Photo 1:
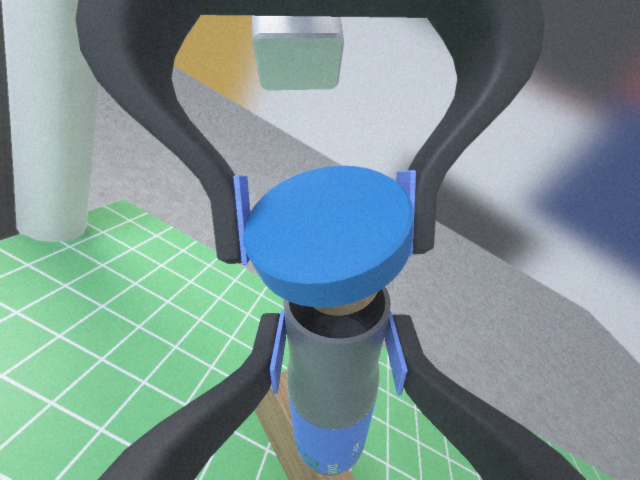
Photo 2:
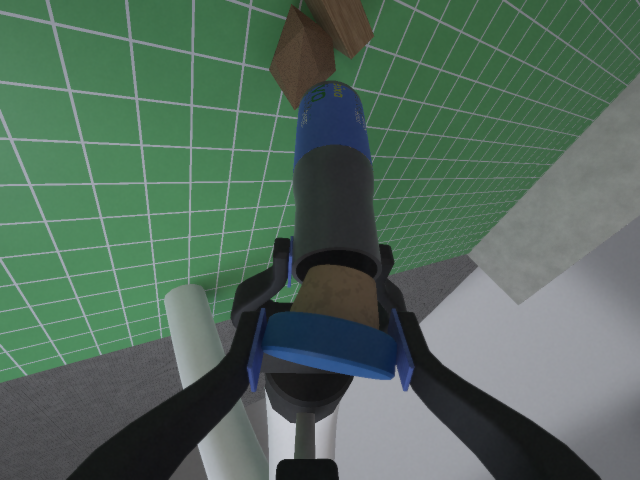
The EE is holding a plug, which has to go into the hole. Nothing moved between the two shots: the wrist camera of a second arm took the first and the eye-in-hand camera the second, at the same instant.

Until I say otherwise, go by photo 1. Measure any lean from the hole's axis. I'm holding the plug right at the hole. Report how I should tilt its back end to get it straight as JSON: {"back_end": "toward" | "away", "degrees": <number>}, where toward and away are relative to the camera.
{"back_end": "away", "degrees": 9.6}

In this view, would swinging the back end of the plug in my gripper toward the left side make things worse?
Yes

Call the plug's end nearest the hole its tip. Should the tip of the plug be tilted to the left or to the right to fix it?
The tip should be tilted to the left.

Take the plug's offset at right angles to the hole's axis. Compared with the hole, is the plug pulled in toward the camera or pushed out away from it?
Pushed out

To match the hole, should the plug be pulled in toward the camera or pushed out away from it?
Pulled in
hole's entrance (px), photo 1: (336, 296)
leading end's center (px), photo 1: (340, 280)
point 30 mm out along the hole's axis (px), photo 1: (340, 225)
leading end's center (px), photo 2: (341, 279)
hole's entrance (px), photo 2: (336, 272)
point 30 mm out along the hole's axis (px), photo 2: (339, 347)
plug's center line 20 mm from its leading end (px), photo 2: (331, 330)
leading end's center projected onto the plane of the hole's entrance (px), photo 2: (340, 268)
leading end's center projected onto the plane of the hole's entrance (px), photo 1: (340, 290)

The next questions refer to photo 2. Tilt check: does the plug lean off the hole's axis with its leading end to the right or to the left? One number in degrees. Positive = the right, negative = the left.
12.3
